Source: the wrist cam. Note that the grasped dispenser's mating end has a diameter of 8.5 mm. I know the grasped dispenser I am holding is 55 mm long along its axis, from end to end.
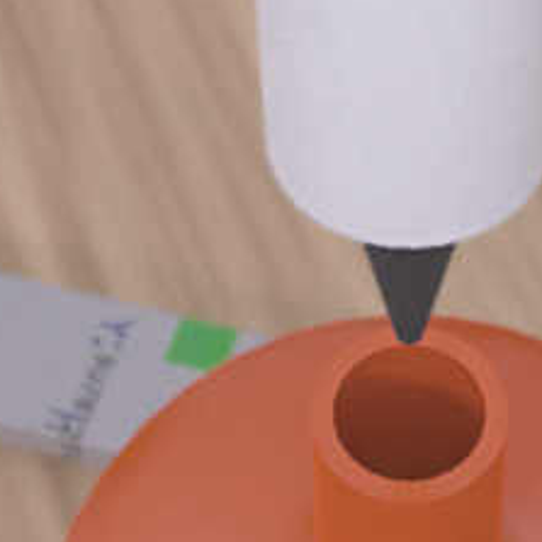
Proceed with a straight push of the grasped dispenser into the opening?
Yes. It's lined up and straight, so push it straight in.
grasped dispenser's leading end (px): (409, 332)
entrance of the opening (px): (409, 411)
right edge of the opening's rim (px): (486, 411)
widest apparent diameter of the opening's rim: 153 px
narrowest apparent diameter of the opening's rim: 136 px
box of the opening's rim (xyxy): [332, 344, 486, 481]
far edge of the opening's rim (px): (409, 344)
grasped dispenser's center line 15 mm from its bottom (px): (409, 166)
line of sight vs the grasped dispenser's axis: 34.3°
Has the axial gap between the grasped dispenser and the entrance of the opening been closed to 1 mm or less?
no
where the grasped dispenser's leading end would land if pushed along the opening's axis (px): (409, 409)
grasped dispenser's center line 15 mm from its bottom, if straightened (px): (409, 166)
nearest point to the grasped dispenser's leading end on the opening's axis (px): (409, 334)
